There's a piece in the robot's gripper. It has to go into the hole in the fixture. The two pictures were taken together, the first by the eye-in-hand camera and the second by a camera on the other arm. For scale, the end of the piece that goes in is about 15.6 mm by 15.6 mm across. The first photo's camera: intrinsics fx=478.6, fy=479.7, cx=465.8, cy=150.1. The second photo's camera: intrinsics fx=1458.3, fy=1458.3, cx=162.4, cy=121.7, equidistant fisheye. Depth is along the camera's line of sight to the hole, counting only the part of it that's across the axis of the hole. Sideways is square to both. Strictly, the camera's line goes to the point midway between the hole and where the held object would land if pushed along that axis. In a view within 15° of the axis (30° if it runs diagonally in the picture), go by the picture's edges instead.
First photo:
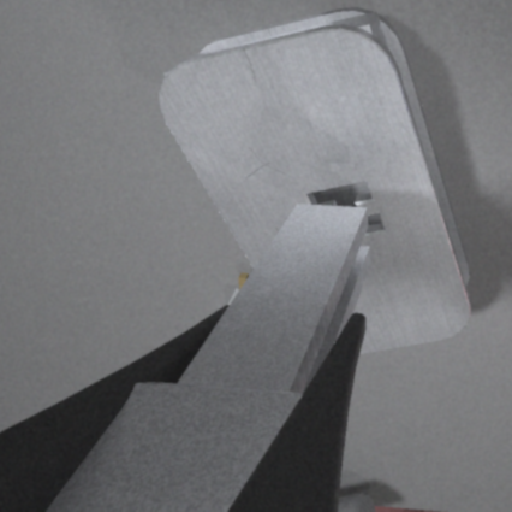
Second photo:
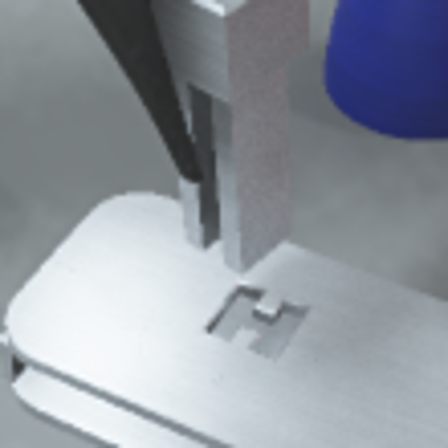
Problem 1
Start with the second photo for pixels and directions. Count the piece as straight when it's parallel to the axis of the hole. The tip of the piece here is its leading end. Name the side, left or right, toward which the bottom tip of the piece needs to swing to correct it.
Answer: left
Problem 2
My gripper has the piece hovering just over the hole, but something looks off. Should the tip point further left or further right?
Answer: Further left.
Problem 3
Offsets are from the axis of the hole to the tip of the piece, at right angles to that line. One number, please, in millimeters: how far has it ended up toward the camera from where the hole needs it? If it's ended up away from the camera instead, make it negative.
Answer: -5.9 mm
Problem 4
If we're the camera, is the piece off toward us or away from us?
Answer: away from us
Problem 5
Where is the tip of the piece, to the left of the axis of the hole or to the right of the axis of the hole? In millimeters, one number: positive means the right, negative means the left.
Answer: -4.9
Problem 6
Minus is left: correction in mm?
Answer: 4.9 mm
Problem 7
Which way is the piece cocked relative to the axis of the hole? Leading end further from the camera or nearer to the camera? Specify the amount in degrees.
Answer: 1.5 degrees further
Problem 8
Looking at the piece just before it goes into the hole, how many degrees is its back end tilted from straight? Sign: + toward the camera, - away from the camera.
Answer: +1.5°
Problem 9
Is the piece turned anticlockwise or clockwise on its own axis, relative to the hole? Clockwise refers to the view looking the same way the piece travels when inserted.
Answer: clockwise
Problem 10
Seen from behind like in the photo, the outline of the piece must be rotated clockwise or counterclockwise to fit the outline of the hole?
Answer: counterclockwise
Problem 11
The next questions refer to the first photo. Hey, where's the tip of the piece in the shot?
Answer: (335, 234)
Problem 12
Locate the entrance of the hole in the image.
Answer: (346, 213)
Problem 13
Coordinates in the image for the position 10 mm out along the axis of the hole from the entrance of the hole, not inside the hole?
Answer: (338, 237)
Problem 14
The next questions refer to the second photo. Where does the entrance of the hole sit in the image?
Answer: (257, 319)
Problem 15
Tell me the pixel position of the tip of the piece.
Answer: (239, 237)
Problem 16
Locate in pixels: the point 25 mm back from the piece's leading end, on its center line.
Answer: (232, 145)
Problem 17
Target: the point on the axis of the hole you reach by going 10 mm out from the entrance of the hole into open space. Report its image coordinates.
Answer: (259, 285)
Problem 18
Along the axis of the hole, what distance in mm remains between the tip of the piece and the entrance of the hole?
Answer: 17.7 mm
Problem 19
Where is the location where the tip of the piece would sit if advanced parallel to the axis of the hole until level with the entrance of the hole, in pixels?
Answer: (235, 297)
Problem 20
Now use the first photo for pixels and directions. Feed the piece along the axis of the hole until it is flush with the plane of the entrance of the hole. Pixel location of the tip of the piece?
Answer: (349, 190)
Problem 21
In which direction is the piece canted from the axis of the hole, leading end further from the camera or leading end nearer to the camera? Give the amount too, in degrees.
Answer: 1.4 degrees further
